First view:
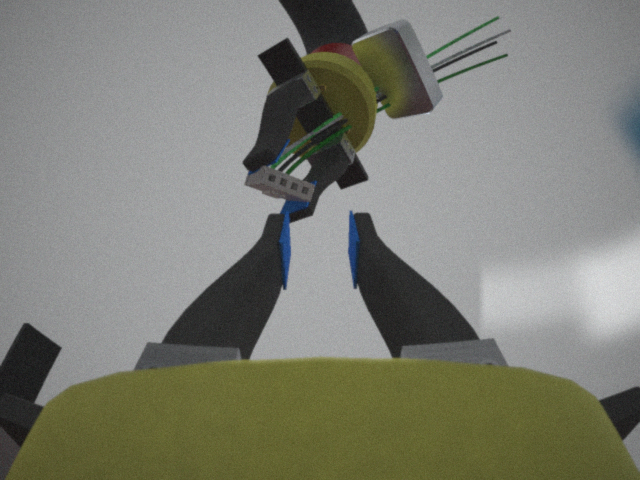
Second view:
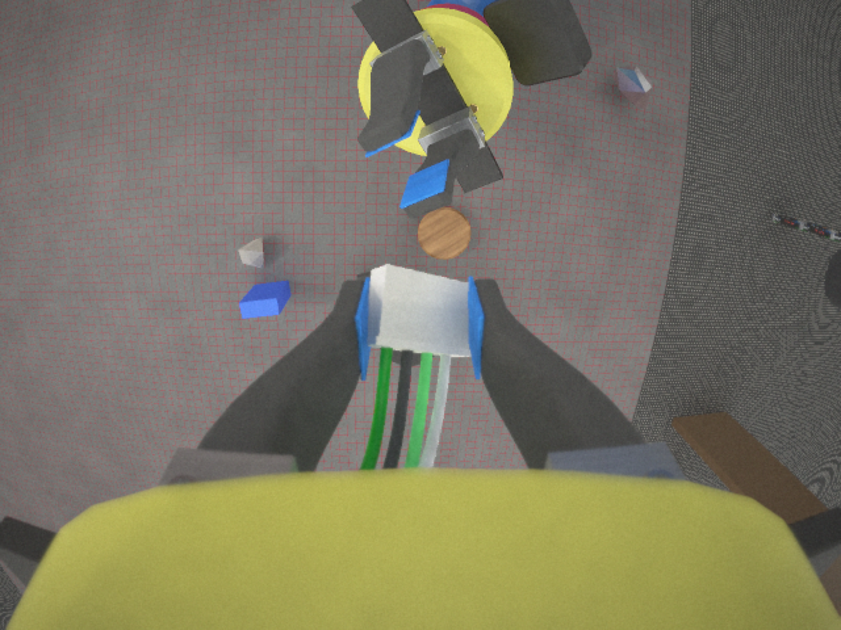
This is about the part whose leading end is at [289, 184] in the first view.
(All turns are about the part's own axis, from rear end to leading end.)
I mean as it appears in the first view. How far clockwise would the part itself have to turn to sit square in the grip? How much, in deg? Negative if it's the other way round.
+31.8
